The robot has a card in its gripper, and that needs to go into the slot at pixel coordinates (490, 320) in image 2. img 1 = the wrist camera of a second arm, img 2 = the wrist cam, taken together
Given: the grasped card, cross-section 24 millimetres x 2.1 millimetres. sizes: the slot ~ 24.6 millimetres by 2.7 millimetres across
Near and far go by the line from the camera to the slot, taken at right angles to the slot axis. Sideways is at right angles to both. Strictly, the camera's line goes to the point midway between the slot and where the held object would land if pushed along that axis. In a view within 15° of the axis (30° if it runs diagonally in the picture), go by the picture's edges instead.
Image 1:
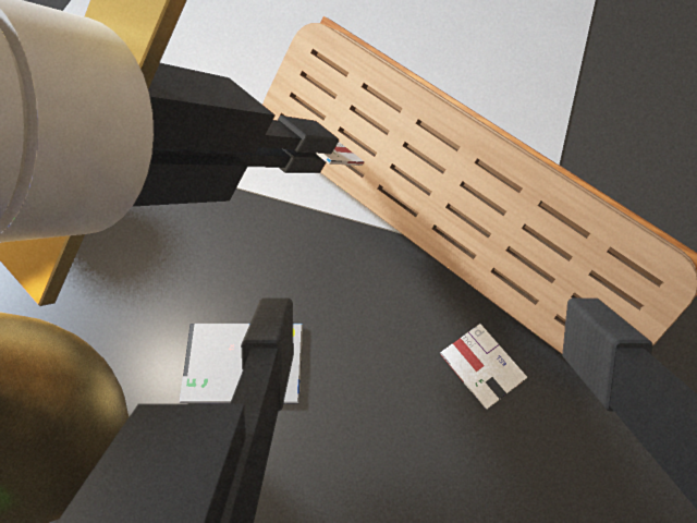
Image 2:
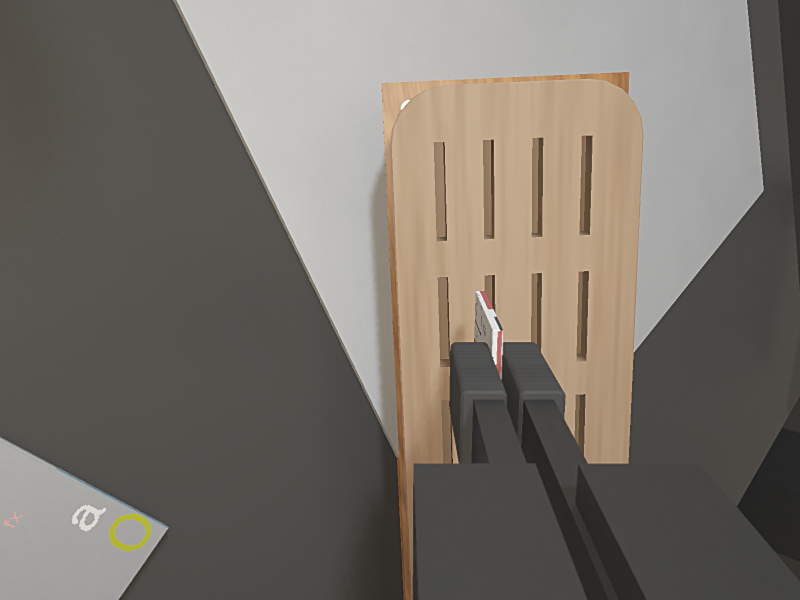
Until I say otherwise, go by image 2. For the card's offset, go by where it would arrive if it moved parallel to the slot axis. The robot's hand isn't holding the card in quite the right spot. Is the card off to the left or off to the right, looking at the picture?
It's off to the left.

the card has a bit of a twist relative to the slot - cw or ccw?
cw
